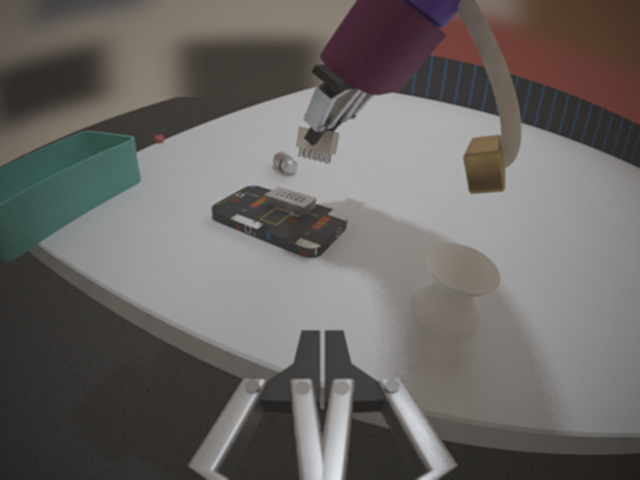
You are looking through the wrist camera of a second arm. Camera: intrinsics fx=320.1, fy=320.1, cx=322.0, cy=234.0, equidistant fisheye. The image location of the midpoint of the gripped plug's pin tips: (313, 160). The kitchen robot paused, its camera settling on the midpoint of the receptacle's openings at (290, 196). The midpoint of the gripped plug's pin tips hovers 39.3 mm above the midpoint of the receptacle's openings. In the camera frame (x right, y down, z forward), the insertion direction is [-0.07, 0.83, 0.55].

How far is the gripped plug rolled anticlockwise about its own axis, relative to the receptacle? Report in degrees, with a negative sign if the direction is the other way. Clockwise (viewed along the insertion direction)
-2

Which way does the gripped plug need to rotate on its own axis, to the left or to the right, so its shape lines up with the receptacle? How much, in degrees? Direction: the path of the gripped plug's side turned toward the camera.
2° right

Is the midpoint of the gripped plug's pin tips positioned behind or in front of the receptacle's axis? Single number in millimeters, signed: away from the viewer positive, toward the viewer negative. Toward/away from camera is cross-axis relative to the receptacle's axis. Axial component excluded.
-11

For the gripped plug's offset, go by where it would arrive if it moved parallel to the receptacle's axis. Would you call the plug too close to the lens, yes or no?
Yes

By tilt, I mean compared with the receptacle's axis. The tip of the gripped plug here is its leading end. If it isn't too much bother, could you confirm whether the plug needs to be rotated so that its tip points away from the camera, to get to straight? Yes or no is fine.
Yes

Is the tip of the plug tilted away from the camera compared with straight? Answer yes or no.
no

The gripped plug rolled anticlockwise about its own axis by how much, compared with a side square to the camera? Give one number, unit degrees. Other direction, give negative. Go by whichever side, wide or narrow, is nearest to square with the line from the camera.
-29

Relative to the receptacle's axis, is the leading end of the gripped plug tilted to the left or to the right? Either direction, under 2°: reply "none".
Left

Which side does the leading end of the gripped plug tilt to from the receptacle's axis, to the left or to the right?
Left

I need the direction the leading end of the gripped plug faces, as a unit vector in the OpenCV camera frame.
[-0.17, 0.91, 0.38]

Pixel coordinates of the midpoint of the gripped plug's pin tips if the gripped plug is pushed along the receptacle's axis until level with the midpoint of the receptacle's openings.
(311, 202)
